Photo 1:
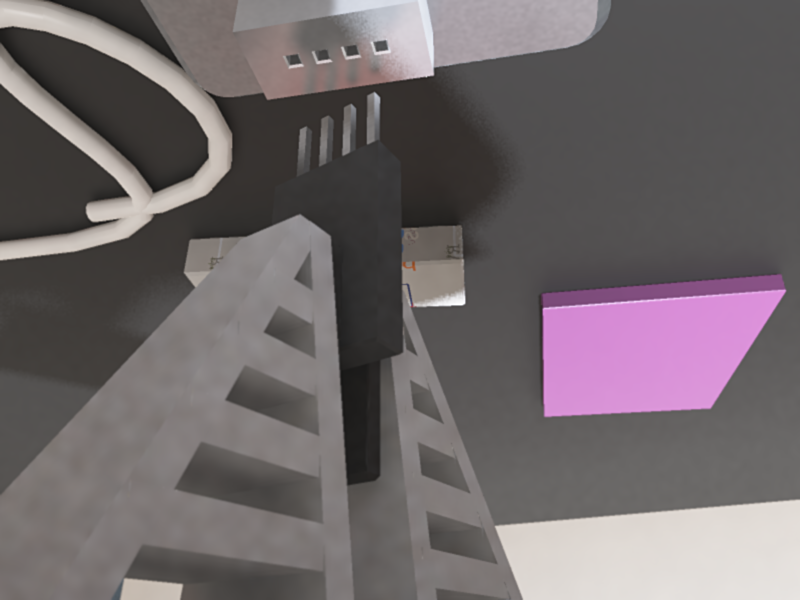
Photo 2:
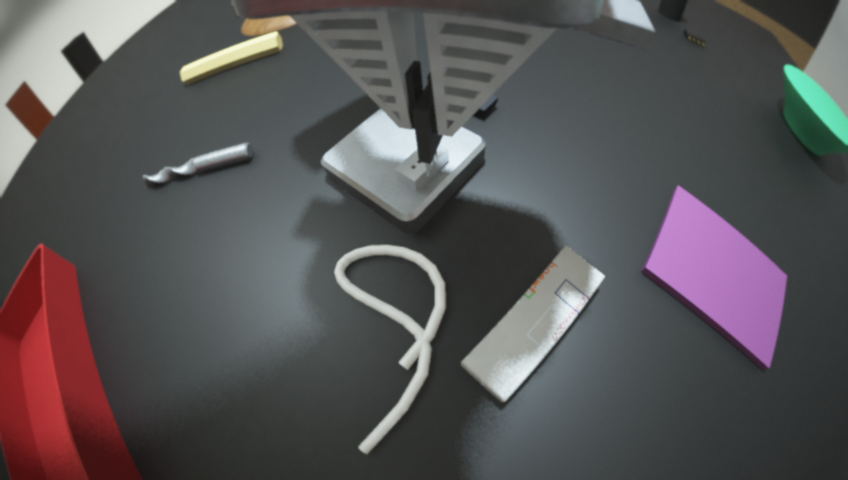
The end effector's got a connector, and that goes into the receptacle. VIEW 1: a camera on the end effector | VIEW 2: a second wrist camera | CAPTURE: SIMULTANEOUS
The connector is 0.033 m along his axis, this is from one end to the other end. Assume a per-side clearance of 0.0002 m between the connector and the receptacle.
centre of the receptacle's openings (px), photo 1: (336, 54)
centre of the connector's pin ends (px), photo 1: (338, 114)
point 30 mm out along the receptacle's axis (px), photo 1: (320, 279)
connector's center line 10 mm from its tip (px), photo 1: (336, 178)
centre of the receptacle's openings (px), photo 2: (422, 158)
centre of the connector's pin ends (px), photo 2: (432, 165)
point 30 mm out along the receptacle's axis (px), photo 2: (413, 100)
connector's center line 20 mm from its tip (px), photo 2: (429, 127)
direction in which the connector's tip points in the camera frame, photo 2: [0.08, 0.49, 0.87]
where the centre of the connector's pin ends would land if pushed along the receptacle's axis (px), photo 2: (433, 169)
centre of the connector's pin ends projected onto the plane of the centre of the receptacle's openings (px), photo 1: (339, 99)
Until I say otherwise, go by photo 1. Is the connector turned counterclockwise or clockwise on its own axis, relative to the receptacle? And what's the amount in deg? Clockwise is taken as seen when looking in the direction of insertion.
22 degrees counterclockwise
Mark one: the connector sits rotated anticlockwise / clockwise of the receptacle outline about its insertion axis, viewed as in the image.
anticlockwise
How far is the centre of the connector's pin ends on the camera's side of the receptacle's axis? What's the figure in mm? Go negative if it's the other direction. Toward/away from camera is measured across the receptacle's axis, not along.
-7.2
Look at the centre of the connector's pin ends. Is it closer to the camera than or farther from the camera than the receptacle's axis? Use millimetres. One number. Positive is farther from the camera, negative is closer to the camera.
7.2
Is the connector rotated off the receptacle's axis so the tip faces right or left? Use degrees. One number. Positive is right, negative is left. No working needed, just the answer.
-1
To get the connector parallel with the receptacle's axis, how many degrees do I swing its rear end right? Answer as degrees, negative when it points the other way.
-1
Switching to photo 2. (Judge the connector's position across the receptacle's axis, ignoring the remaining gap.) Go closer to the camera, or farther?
Farther.
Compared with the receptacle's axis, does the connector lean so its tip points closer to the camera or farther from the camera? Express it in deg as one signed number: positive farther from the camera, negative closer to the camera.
-1
